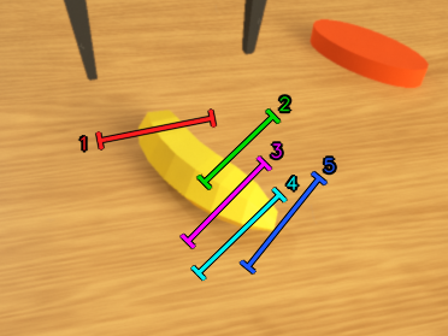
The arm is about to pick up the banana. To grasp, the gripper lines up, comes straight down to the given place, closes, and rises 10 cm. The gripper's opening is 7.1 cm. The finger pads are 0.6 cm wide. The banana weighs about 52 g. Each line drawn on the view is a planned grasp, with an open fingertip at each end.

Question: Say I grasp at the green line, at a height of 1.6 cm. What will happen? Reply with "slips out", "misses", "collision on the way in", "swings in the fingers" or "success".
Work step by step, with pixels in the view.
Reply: Open fingertips: (204, 182) and (273, 116)
Way in: a finger hits the banana at (201, 165).
Answer: collision on the way in
